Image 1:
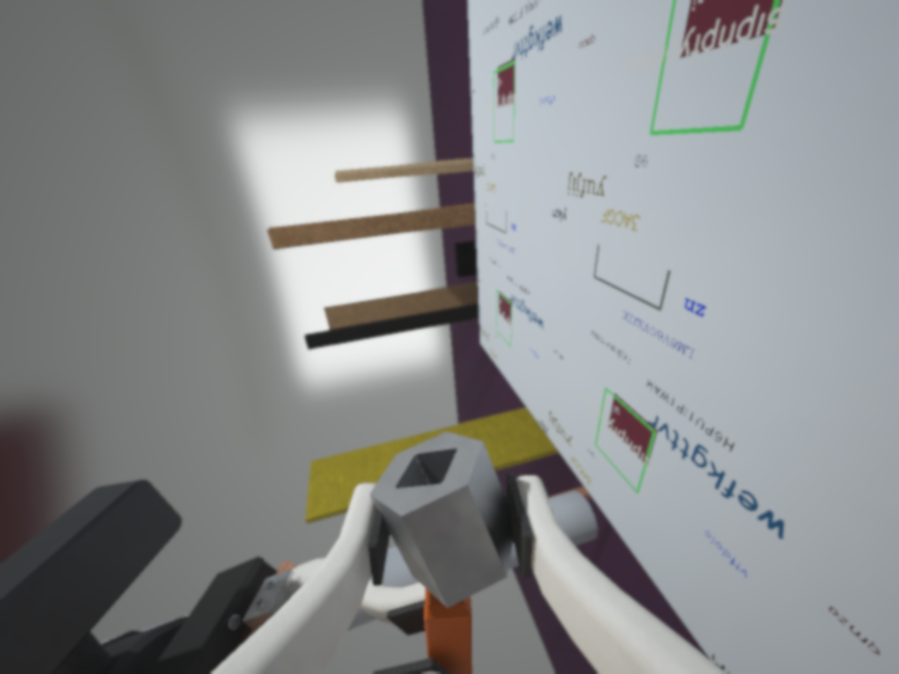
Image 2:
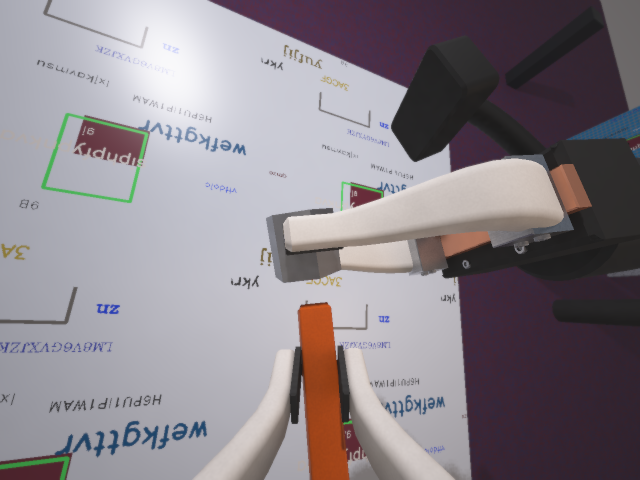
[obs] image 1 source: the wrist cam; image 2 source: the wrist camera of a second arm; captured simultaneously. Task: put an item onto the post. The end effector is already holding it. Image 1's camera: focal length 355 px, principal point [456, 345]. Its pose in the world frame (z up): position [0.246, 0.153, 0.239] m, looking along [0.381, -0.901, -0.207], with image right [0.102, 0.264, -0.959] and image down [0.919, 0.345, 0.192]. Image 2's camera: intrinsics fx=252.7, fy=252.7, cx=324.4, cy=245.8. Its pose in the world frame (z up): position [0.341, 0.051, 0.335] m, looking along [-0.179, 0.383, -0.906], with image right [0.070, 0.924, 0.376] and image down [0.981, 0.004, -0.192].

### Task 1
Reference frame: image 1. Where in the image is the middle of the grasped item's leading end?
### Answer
[465, 550]
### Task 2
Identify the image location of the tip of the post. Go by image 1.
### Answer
[447, 588]
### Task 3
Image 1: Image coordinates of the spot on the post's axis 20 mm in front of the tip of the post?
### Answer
[445, 535]
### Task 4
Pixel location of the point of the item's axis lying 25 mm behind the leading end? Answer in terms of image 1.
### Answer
[430, 474]
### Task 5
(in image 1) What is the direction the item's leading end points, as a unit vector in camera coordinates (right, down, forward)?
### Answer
[0.35, 0.90, 0.26]
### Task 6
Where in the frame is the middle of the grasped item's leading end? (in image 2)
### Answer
[307, 273]
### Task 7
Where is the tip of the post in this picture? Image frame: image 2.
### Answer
[313, 303]
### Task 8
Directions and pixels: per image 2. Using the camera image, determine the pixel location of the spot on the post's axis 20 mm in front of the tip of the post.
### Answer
[309, 256]
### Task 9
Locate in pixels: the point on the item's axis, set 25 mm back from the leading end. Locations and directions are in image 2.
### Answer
[299, 218]
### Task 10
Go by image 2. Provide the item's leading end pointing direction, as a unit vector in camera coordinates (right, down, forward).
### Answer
[0.14, 0.99, 0.09]
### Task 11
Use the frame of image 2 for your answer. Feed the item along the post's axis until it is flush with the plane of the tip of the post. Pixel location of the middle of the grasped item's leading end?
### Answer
[310, 304]
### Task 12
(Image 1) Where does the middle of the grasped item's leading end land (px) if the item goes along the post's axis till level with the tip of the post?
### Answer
[466, 585]
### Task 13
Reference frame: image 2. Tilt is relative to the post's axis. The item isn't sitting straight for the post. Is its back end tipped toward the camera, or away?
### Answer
Toward
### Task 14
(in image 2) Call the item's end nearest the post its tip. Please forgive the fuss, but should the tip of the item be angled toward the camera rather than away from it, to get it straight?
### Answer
Yes
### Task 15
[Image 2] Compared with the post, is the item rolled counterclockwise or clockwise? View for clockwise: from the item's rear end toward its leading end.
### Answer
clockwise
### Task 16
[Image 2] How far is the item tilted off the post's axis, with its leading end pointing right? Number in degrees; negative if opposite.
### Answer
3.7
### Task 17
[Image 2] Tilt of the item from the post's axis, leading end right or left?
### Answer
right
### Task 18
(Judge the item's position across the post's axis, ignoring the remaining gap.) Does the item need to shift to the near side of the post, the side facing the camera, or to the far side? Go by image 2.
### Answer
near
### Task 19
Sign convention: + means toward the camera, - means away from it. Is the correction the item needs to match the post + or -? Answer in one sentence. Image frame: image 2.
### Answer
The correction is +.
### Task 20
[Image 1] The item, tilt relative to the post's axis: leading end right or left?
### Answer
right
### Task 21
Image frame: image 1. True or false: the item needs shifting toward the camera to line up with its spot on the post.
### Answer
True
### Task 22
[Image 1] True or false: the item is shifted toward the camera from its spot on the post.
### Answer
False
